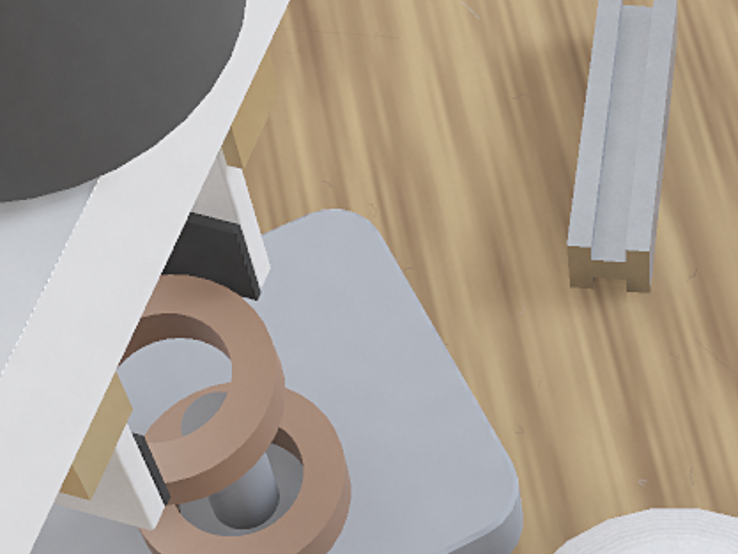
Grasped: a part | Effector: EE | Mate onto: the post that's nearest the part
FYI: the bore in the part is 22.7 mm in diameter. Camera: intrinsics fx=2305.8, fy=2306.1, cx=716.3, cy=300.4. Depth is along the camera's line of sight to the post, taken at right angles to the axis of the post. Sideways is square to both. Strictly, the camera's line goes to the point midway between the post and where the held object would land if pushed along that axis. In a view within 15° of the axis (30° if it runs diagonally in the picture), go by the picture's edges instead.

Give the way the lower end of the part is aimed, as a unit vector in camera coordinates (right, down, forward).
[0.00, 0.45, 0.89]
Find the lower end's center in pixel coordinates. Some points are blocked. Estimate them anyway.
[172, 401]
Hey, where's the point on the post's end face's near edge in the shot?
[228, 452]
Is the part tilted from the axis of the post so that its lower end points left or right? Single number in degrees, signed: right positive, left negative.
2
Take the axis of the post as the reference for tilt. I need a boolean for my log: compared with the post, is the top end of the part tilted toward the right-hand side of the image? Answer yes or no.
no
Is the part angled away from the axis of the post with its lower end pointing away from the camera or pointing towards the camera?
away
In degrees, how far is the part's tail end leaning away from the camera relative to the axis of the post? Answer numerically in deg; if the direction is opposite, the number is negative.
-2
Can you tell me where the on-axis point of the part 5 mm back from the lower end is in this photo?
[166, 388]
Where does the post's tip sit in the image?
[217, 423]
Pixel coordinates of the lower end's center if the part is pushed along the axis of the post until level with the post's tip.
[176, 411]
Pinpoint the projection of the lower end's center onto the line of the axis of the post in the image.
[213, 413]
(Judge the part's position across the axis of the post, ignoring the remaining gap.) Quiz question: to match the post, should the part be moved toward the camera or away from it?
Toward it
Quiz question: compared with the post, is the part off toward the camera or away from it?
Away from it
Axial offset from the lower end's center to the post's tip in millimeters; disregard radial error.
4 mm
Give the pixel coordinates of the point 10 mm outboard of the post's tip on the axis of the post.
[206, 394]
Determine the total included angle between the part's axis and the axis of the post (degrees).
3°
